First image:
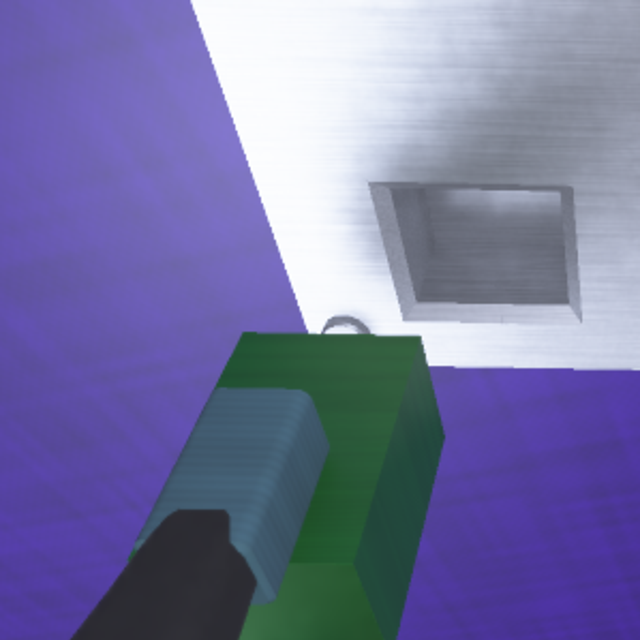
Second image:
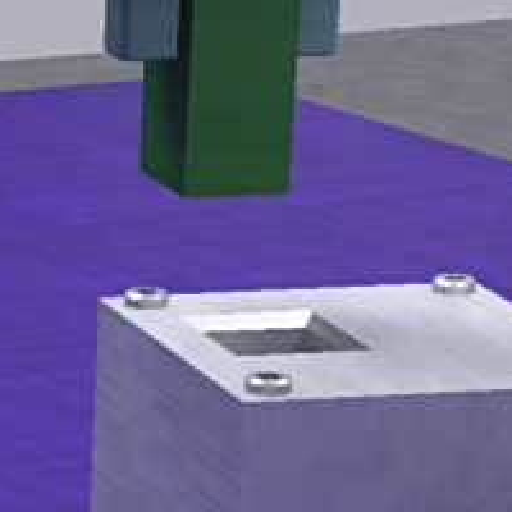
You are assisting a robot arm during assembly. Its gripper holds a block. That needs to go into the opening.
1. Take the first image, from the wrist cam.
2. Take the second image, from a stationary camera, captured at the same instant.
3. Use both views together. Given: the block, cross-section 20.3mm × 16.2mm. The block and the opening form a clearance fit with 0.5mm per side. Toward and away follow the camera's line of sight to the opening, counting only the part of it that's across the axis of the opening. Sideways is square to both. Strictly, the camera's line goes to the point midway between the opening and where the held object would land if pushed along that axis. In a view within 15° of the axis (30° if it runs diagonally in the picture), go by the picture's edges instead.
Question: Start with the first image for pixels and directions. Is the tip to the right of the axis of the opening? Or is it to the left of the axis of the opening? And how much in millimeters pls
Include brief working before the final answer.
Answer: Tip at x=349, y=387, opening at x=482, y=258
Gap along the axis ≈ 19.4 mm
Pushed straight in, it lands at x=384, y=292
Its miss has a component of 84.2 px to the left
Scale that way ≈ 7.94 px/mm
Offset = 84.2 / 7.94 = 10.6 mm
Final answer: left, 10.6 mm
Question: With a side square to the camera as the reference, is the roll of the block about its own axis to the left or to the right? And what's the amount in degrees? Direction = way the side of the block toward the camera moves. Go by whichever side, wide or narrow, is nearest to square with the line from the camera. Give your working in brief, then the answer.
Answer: Across its tip, its midline runs from x=265, y=385 to x=433, y=388
Square to the camera, that would run from x=262, y=355 to x=431, y=416
So it's rolled about 27° to the left
Final answer: left, 27°
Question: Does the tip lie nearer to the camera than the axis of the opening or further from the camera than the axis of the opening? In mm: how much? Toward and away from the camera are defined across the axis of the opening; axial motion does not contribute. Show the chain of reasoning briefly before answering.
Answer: The first image: tip at x=349, y=387, opening at x=482, y=258
The second image: tip at x=213, y=182, opening at x=275, y=333
Let g be the gap along the axis, d the offset away from the first image's camera, and s the offset to the right in the first image
s ≈ -10.6 mm
In the first image it looks 19.3 mm out along the axis: 0.57 g + 0.82 d + 0.06 s = 19.3
In the second image it looks 21.5 mm out along the axis: 0.97 g + 0.01 d - 0.23 s = 21.5
Solving: g = 19.5 mm, d = 10.7 mm
Final answer: further, 10.7 mm
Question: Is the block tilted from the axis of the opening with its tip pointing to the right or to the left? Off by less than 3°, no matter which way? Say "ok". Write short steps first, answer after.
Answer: Tip at x=349, y=387
30 mm back along its center line: x=278, y=586
If it were straight, that would be at x=278, y=586
The difference has a component of 0.2 px to the right
At about 10.83 px/mm, that's 0.2 / 10.83 = 0.0 mm
Its tail end leans asin(0.0 / 30) = 0° that way
Final answer: ok
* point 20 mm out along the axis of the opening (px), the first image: x=458, y=355
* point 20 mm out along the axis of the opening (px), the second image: x=282, y=197
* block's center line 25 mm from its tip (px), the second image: x=222, y=11
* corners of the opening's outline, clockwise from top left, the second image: x=195, y=319, x=304, y=314, x=356, y=347, x=244, y=353
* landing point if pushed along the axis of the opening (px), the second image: x=206, y=313
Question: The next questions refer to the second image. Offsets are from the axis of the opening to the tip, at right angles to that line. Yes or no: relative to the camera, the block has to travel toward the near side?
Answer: Yes
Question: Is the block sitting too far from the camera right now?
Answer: Yes
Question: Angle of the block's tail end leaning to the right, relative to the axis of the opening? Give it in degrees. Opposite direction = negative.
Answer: 0
